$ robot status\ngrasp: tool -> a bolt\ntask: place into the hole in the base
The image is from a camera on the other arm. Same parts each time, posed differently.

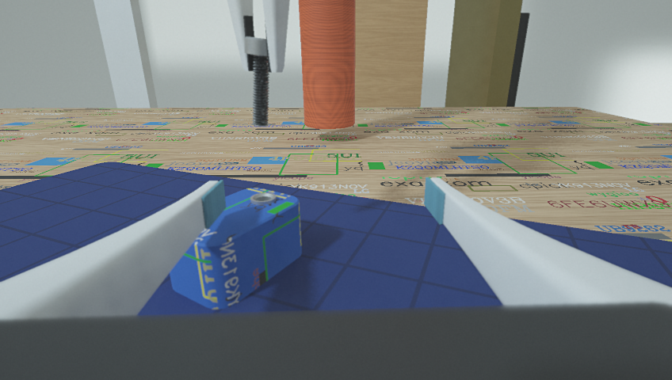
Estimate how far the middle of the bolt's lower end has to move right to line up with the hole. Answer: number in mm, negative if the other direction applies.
-1.5
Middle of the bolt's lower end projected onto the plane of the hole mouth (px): [266, 194]
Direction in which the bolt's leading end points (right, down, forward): [-0.11, 0.92, 0.37]

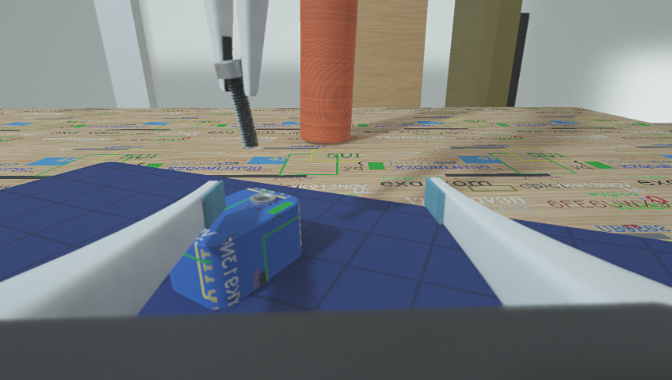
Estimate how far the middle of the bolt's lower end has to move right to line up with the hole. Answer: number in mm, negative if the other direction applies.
3.6
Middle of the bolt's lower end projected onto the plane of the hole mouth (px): [256, 199]
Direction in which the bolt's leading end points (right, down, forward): [0.12, 0.92, 0.38]

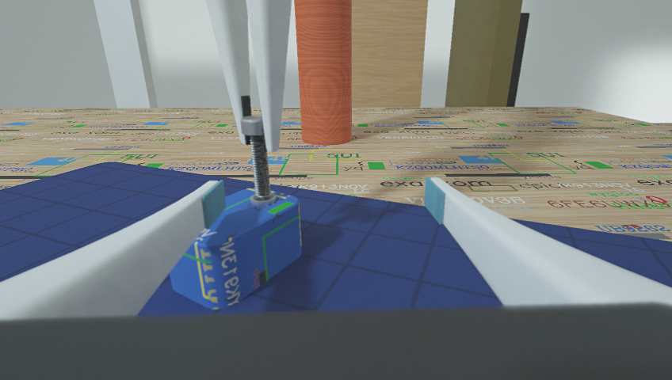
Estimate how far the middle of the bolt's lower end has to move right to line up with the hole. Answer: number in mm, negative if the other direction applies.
0.0
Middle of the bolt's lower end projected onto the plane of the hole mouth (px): [263, 197]
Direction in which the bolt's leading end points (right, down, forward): [0.00, 0.94, 0.35]
